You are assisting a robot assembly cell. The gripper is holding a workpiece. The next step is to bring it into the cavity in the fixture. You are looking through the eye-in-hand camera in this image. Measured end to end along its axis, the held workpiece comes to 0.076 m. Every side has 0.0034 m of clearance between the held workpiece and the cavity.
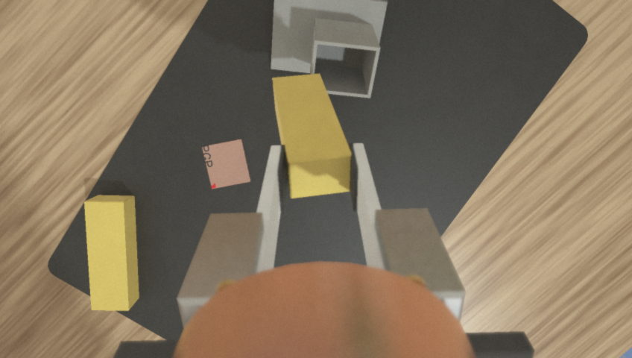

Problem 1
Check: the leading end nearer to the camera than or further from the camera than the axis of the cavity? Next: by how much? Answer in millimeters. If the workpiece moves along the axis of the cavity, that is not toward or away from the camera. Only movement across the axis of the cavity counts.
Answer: Further, 7 mm

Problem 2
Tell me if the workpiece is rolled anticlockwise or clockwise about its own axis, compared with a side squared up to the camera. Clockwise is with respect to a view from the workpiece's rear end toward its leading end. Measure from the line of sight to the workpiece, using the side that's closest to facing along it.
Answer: Clockwise

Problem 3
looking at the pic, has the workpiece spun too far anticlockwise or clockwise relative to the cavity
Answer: anticlockwise

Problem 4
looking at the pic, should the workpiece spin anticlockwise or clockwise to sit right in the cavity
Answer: clockwise

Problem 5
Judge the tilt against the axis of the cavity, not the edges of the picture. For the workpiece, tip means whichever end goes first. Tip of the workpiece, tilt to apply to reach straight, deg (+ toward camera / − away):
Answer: -3°

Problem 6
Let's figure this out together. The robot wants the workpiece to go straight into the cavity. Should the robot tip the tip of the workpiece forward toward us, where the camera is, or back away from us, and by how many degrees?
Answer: Back away from us, 3 degrees.

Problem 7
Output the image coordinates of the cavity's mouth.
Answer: (343, 70)

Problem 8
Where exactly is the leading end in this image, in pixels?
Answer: (296, 91)

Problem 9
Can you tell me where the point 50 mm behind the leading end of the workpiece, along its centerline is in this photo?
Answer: (310, 141)

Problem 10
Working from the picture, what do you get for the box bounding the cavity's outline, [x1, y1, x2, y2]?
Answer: [312, 44, 376, 94]

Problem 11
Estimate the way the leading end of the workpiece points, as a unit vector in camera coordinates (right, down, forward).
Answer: [-0.16, -0.61, 0.78]

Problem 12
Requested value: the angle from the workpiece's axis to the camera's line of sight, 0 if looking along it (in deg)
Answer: 27°

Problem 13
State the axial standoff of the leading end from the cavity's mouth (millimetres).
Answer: 12 mm

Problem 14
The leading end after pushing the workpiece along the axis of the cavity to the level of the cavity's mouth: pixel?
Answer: (297, 82)

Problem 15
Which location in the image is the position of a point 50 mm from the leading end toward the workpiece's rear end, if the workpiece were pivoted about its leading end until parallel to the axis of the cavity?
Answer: (291, 138)

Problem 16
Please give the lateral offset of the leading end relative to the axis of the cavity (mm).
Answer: 26 mm
